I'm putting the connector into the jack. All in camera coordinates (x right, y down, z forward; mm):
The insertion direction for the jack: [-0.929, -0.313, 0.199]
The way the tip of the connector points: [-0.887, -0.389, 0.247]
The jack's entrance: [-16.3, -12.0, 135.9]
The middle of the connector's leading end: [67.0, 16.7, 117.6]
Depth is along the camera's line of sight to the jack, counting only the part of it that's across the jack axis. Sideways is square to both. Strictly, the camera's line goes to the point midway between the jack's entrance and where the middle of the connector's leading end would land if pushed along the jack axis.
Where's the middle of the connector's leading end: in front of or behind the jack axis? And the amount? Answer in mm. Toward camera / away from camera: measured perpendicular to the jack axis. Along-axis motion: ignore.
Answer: in front, 0.4 mm
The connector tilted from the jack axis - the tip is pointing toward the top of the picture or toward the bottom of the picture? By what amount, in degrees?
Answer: up, 4.8°
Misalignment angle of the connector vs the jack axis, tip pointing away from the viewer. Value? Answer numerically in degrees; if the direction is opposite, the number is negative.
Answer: 3.1
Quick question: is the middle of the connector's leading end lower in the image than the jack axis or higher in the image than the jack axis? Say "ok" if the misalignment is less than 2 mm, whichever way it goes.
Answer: ok
